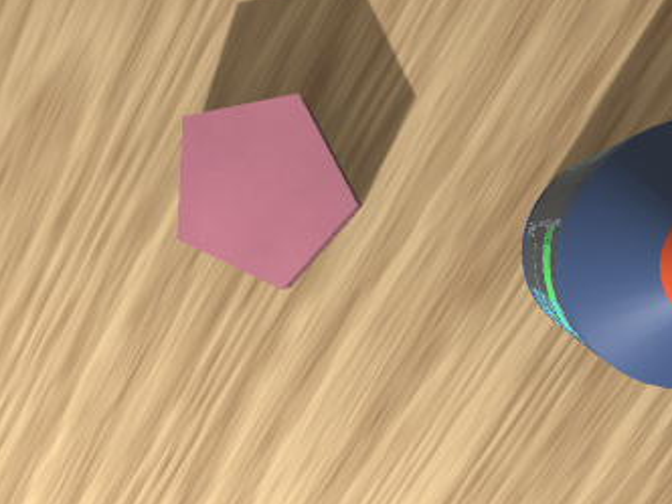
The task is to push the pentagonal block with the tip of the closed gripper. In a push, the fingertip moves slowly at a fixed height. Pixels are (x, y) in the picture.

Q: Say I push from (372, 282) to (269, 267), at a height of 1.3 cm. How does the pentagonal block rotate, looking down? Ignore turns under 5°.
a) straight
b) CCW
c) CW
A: c

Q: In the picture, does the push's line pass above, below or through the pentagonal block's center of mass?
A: Below it

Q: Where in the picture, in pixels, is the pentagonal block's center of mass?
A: (265, 191)

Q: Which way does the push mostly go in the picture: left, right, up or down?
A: left
